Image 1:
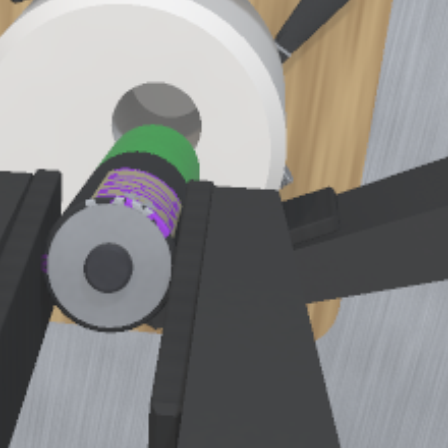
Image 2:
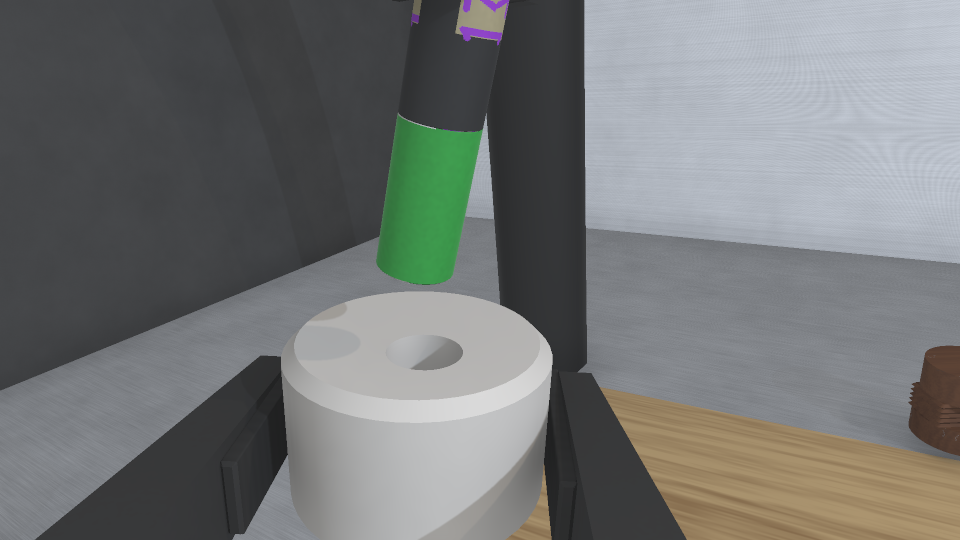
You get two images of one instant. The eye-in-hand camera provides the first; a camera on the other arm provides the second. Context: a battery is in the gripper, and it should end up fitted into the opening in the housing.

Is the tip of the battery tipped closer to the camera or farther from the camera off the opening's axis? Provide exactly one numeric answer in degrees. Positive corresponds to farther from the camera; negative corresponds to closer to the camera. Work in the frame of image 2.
6
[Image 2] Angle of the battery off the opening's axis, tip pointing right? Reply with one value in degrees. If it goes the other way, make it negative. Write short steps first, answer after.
Tip at (414, 268)
30 mm back along its center line: (455, 35)
If it were straight, that would be at (415, 30)
The difference has a component of 40.0 px right
At about 8.57 px/mm, that's 40.0 / 8.57 = 4.7 mm
Its back end leans asin(4.7 / 30) = 9° that way, so its tip points left
=> -9
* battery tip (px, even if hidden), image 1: (152, 171)
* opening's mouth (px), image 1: (156, 125)
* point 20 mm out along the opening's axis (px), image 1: (138, 184)
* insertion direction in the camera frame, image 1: [0.05, -0.21, 0.98]
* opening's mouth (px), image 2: (424, 351)
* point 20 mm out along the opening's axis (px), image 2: (425, 214)
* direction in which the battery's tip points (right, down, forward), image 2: [-0.20, 0.89, 0.41]
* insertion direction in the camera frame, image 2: [-0.03, 0.94, 0.33]
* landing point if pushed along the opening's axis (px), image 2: (414, 351)
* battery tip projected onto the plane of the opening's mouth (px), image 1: (162, 135)
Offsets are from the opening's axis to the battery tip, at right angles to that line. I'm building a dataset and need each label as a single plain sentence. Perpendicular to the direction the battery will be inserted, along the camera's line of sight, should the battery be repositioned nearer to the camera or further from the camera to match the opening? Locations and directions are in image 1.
It should be repositioned nearer to the camera.
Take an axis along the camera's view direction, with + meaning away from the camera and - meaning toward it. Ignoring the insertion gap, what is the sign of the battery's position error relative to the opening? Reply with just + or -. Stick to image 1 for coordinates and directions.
+
